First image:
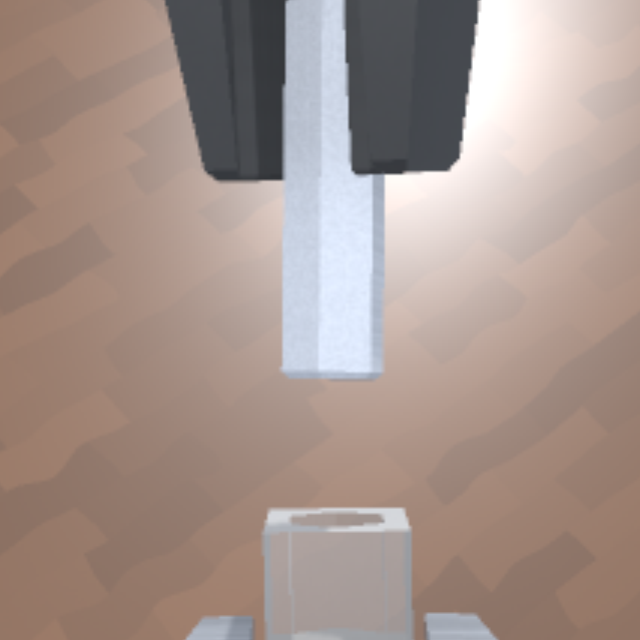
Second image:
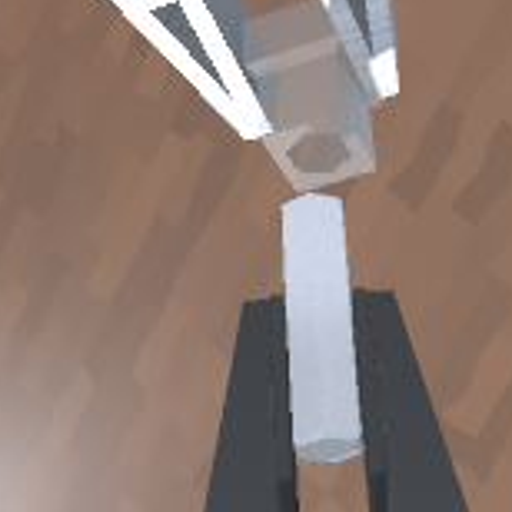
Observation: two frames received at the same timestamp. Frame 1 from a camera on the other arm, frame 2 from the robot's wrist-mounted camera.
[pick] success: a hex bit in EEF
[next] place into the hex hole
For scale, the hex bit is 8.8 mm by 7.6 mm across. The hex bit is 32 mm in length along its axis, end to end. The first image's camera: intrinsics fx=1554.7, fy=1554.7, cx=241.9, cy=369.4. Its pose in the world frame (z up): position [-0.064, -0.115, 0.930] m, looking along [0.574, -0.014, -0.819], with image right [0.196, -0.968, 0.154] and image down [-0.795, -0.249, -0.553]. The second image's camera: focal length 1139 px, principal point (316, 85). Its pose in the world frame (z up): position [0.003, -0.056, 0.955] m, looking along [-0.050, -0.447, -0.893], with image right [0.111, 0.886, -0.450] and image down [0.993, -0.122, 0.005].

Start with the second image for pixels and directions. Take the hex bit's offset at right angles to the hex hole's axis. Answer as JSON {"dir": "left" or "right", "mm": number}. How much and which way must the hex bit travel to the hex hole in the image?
{"dir": "right", "mm": 1}

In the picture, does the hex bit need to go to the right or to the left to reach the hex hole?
It needs to go to the right.

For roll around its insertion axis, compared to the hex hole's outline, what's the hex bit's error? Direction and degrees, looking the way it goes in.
Clockwise 15°

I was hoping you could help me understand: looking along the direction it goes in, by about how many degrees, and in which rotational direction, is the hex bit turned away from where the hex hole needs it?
15° clockwise

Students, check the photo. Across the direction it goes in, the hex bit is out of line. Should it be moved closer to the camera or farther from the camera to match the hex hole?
Farther

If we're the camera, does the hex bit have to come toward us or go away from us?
away from us

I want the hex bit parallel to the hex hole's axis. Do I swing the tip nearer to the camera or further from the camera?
further

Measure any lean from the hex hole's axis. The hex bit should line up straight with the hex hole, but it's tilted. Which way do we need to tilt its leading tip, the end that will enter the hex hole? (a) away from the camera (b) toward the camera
a
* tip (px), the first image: (332, 378)
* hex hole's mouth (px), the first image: (336, 519)
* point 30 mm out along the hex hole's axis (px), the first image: (329, 171)
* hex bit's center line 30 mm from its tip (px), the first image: (336, 21)
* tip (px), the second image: (312, 208)
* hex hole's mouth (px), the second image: (319, 154)
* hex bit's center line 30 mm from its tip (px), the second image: (327, 433)
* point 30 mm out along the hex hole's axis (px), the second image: (334, 343)
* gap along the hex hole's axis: 12 mm
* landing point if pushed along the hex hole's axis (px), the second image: (307, 135)
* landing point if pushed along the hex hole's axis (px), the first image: (335, 527)
